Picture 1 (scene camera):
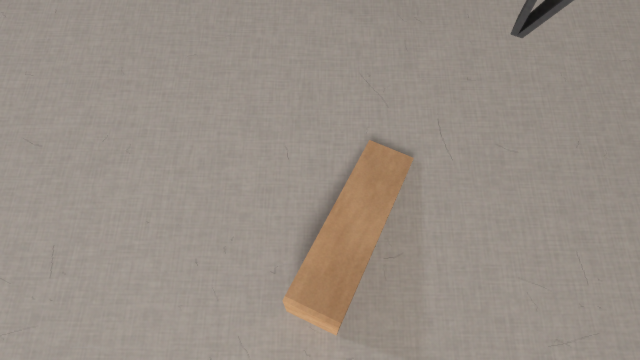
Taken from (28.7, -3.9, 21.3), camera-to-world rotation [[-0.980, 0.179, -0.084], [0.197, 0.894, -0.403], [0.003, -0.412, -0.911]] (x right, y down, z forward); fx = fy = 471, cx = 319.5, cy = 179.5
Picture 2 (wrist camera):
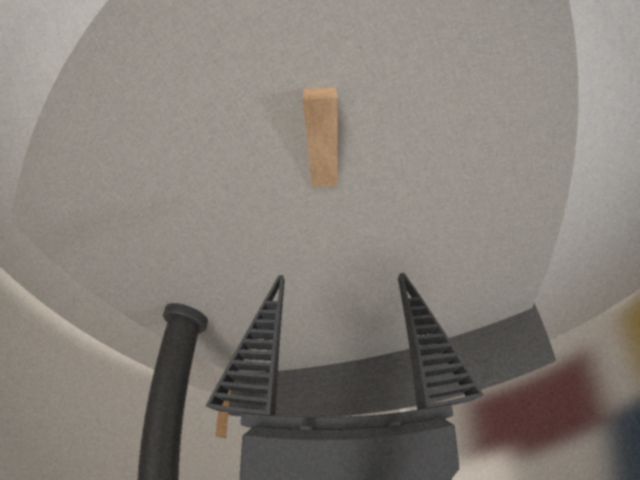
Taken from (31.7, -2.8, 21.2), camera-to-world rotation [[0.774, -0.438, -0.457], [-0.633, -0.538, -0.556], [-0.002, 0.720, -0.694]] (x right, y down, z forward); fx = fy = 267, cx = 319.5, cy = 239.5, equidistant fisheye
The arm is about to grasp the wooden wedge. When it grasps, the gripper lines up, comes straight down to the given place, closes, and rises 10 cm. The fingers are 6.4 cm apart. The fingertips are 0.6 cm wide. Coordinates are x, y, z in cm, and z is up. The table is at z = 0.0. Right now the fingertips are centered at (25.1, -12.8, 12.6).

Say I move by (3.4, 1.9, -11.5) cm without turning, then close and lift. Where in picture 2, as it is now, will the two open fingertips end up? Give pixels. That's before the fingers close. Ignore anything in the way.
(313, 131) and (392, 132)

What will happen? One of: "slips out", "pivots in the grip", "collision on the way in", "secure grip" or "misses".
collision on the way in

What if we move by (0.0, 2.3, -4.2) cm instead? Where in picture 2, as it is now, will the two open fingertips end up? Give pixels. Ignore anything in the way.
(264, 206) and (368, 204)

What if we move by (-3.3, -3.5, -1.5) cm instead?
(287, 300) and (375, 298)

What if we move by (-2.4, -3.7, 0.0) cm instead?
(298, 315) and (390, 313)

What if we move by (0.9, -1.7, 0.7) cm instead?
(316, 296) and (426, 291)

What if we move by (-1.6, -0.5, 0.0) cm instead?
(270, 291) and (377, 290)

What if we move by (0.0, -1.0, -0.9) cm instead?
(297, 273) and (402, 271)

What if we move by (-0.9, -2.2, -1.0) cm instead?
(299, 286) and (398, 284)

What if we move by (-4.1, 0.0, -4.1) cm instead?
(250, 253) and (337, 252)
